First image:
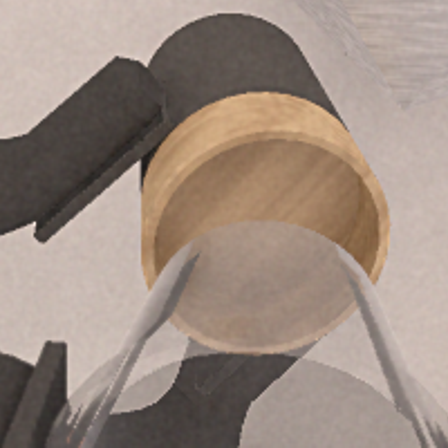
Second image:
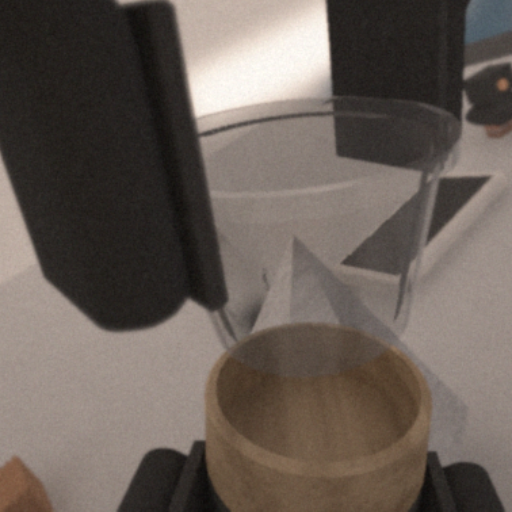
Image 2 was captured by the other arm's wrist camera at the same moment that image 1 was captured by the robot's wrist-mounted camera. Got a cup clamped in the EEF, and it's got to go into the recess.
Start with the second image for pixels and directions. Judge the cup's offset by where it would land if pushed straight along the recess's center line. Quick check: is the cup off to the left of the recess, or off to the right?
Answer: It's off to the left.
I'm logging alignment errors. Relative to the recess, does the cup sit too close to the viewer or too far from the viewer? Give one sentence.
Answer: It sits too close to the viewer.
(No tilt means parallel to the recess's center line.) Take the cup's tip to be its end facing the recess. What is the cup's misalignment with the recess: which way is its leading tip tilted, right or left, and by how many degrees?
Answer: Right, 7 degrees
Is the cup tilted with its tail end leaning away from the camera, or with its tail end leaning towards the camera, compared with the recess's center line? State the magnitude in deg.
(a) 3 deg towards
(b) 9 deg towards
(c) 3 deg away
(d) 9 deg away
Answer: b
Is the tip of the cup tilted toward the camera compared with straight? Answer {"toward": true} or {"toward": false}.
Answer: {"toward": false}
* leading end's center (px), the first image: (264, 327)
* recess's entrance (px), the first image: (269, 245)
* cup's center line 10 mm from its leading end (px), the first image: (260, 411)
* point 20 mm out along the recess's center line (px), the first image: (307, 383)
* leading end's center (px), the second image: (311, 302)
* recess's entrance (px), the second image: (318, 379)
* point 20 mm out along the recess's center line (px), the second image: (324, 235)
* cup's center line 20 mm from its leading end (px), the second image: (293, 142)
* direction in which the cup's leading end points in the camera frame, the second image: [0.10, 0.92, 0.39]
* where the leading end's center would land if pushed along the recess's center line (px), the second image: (307, 390)
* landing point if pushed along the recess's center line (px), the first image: (247, 250)
